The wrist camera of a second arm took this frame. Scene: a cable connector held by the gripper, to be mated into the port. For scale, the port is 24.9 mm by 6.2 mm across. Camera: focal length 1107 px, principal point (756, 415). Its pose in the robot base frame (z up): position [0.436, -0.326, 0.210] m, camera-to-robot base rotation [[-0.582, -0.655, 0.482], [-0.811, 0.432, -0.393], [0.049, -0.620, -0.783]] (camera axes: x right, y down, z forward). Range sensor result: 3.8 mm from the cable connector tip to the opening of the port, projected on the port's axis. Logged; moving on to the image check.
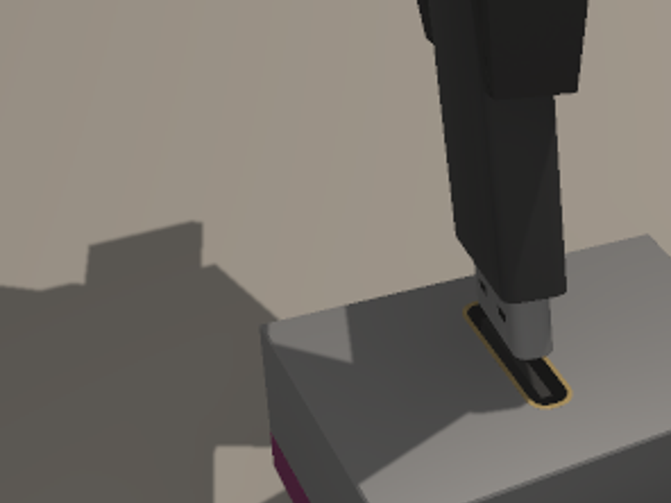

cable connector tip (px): (514, 325)
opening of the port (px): (516, 352)
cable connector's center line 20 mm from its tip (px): (502, 202)
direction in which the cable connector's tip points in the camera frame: [-0.03, 0.86, 0.50]
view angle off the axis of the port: 47.9°
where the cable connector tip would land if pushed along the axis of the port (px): (512, 344)
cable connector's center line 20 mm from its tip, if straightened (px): (524, 220)
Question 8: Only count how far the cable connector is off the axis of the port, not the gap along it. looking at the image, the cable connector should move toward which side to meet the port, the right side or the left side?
the right side
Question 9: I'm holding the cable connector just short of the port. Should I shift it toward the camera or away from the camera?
I should shift it toward the camera.
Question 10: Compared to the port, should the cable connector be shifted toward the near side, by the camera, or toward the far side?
Toward the near side, 1.7 mm.
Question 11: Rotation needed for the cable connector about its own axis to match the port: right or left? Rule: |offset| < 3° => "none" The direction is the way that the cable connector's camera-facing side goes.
right
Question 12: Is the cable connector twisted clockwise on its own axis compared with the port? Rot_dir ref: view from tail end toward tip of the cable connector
yes
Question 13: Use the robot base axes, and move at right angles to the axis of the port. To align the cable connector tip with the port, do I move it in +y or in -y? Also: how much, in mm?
0.3 mm +y
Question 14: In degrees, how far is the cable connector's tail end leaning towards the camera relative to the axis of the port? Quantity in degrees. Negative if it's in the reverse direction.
-15.2
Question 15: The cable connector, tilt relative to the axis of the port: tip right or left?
right
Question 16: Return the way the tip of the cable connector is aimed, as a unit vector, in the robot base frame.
[-0.31, 0.20, -0.93]
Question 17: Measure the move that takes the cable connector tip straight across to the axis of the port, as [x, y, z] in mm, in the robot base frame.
[-1.8, 0.3, 0.1]
